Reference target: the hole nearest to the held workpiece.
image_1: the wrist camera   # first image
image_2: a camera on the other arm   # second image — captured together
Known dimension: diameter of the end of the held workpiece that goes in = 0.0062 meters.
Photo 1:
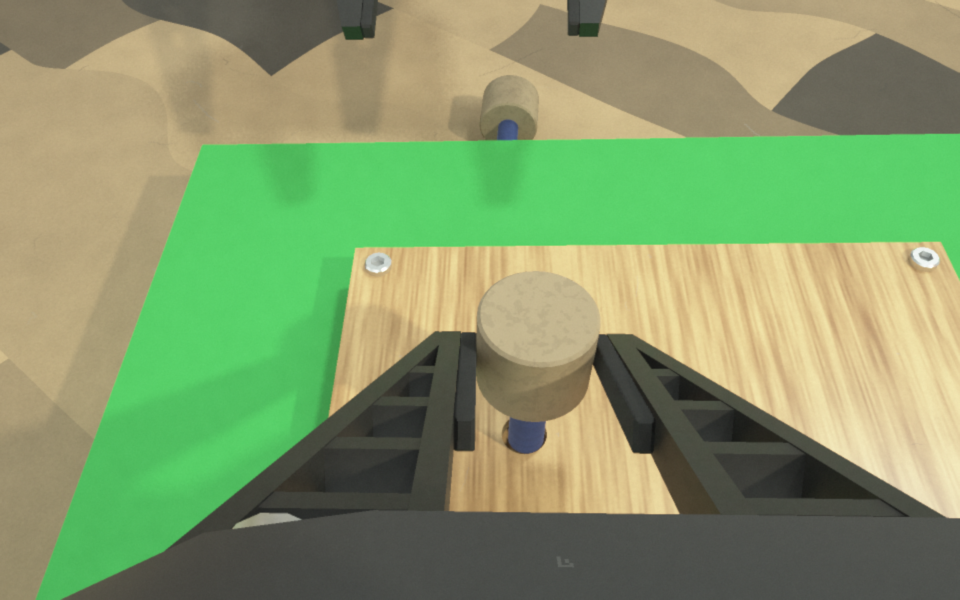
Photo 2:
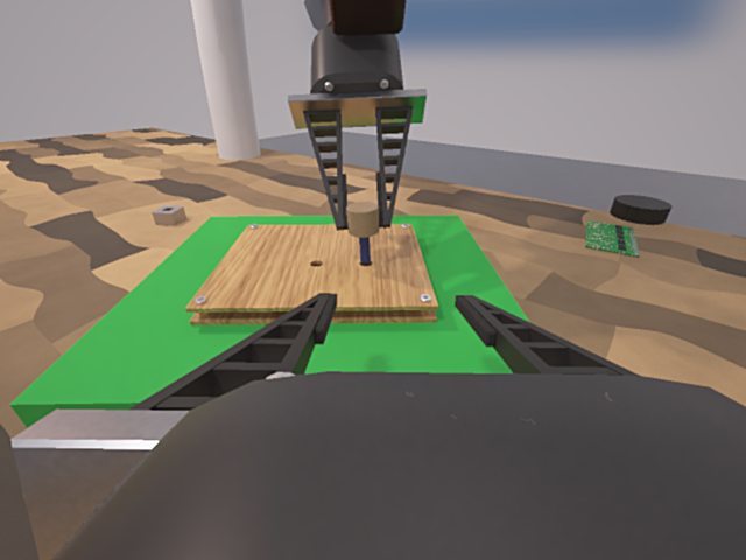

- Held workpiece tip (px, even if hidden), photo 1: (525, 439)
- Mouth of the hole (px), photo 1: (524, 434)
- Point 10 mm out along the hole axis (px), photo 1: (524, 403)
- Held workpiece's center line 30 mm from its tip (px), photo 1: (536, 334)
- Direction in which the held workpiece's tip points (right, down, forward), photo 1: [-0.01, 0.65, 0.76]
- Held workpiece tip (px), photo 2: (365, 261)
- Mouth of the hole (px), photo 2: (365, 263)
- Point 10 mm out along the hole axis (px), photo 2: (365, 248)
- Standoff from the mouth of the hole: 0.3 mm
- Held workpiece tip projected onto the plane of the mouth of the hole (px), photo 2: (365, 262)
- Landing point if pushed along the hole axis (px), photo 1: (525, 440)
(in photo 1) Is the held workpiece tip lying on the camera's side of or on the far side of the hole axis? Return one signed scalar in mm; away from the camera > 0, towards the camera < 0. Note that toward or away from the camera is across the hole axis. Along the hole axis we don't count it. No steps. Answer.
-1.3
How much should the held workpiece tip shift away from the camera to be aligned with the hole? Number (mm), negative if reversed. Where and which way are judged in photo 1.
1.3
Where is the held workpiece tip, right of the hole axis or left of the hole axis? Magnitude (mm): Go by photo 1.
Right, 0.3 mm
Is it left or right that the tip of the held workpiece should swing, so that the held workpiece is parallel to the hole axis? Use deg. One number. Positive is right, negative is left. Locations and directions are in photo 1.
3
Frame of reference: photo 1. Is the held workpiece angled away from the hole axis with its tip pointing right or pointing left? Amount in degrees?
Left, 3°
